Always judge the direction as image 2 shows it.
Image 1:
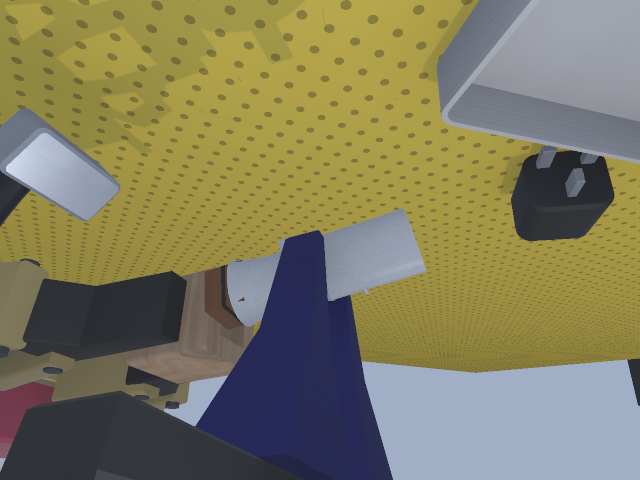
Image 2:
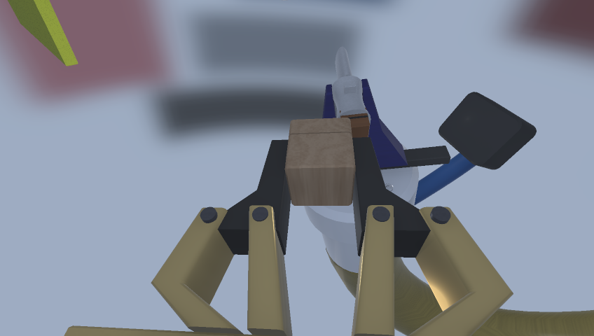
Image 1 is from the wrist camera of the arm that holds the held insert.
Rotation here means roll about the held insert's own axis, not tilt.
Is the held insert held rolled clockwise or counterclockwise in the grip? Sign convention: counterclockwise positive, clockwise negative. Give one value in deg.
-5
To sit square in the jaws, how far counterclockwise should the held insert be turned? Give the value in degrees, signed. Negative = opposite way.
5
